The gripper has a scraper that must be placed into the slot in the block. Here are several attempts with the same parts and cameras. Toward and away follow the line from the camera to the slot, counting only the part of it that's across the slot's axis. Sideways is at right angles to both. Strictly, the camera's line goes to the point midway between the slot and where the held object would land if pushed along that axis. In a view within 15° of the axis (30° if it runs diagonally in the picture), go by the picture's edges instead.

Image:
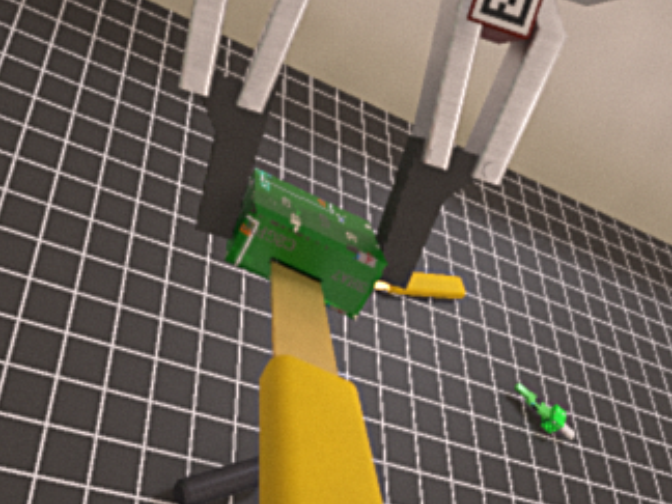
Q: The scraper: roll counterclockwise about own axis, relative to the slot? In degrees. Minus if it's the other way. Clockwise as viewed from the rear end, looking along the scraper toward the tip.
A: 0
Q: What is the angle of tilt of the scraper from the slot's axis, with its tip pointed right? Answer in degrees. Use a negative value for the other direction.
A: 0
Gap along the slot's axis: 1.1 mm

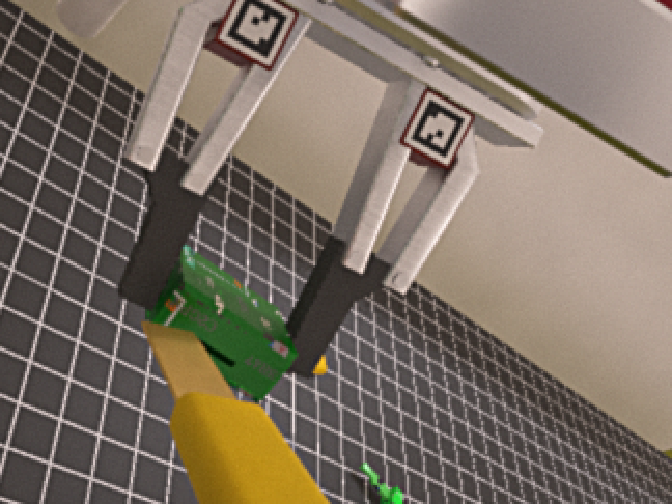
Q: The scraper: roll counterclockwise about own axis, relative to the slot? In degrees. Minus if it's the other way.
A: 18
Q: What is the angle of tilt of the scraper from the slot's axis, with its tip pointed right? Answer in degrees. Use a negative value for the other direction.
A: -9
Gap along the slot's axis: 3.6 mm

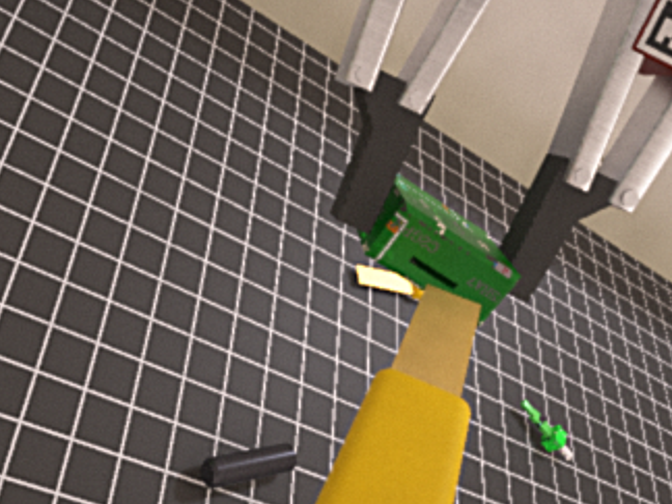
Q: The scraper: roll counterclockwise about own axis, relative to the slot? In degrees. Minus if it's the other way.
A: 18
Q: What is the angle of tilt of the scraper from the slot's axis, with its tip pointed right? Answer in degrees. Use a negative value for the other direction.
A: 15
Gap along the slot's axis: 11.1 mm

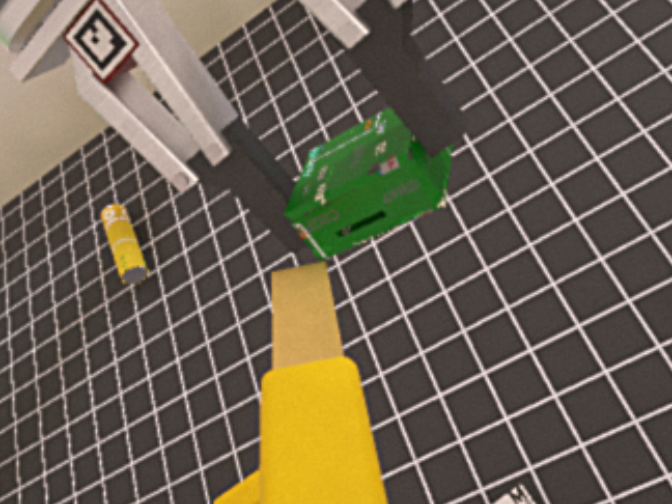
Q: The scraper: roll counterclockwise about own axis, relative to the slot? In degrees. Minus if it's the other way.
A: -23
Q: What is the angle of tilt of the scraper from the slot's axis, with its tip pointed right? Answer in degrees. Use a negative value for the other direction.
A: -10
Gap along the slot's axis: 12.2 mm

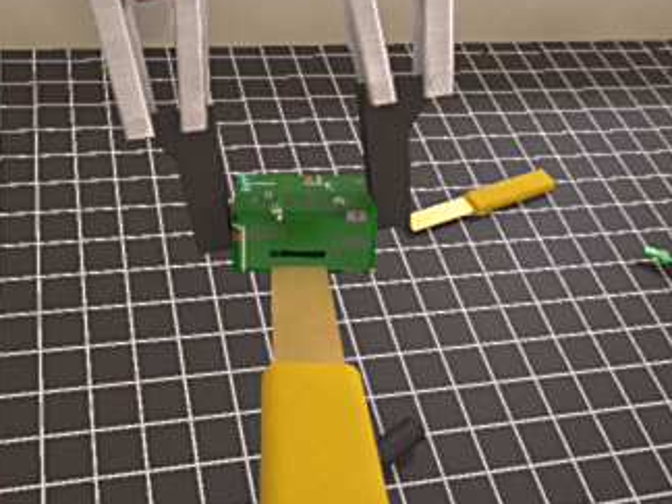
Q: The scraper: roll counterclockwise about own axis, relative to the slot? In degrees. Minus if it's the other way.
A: 0
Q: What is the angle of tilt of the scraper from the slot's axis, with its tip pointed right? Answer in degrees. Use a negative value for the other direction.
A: 0
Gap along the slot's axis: 9.3 mm
